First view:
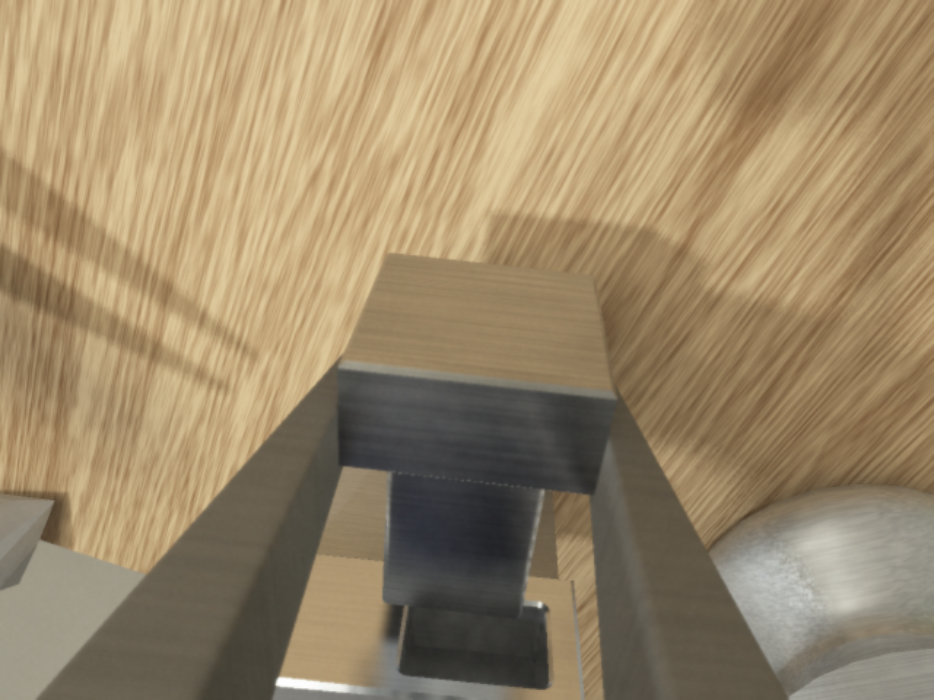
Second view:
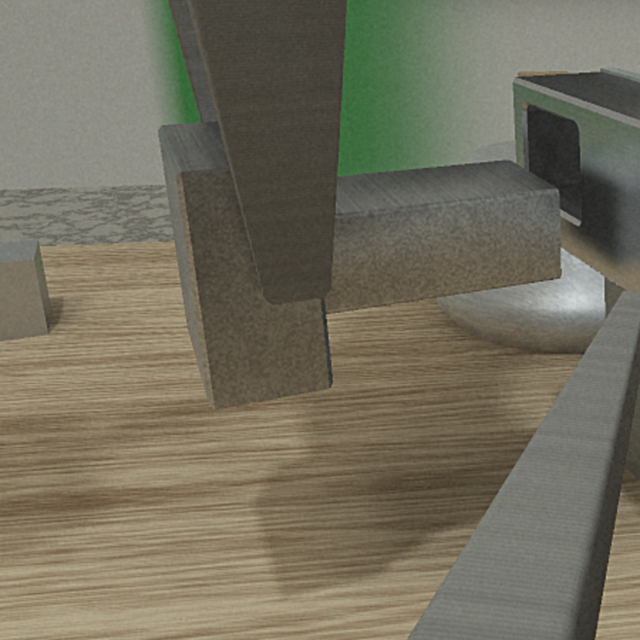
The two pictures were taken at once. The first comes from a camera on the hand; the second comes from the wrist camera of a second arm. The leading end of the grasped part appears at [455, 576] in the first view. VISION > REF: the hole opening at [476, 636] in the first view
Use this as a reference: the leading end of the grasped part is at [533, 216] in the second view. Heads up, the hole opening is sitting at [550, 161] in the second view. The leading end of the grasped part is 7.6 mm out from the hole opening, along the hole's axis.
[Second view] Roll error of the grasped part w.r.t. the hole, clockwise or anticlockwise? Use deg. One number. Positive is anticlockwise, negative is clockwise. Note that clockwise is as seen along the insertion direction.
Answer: -1.1
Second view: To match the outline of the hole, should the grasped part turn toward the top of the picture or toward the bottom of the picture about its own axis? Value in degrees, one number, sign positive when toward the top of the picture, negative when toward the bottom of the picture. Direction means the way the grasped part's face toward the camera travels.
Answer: 1.1
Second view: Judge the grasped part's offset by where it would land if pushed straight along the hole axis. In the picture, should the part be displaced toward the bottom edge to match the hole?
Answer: No
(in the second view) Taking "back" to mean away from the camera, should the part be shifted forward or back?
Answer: back
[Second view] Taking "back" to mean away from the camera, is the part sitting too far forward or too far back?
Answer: too far forward
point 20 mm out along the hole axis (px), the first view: [484, 583]
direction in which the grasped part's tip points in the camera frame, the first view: [-0.09, 0.85, 0.52]
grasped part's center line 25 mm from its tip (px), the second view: [433, 229]
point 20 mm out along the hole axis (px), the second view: [473, 169]
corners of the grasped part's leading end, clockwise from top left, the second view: [507, 158], [559, 189], [561, 280], [510, 240]
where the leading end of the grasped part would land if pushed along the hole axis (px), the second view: [562, 213]
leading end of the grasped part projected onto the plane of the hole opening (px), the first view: [452, 595]
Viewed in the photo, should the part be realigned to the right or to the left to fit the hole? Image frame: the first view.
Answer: Right
